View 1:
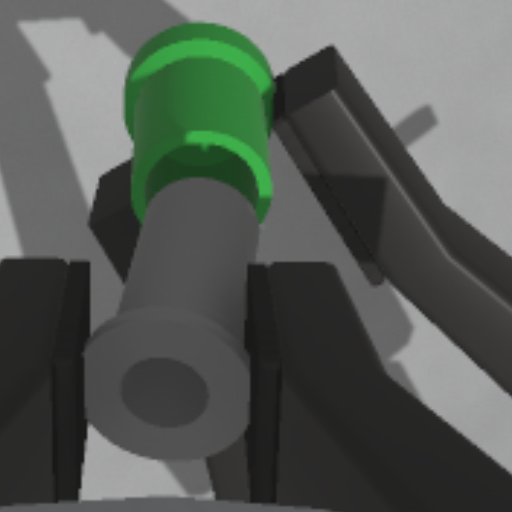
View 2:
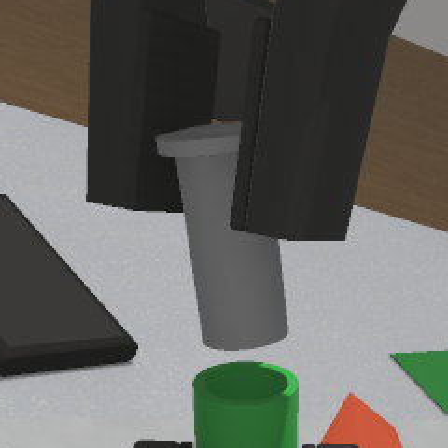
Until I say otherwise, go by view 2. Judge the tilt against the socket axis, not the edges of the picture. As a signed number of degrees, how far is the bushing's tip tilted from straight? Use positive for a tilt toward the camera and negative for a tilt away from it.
+4°
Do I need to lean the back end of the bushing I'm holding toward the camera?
Yes.
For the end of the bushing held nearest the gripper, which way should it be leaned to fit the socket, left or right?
right
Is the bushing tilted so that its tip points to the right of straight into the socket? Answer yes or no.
yes
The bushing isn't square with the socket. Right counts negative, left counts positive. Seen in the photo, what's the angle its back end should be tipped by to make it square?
-7°
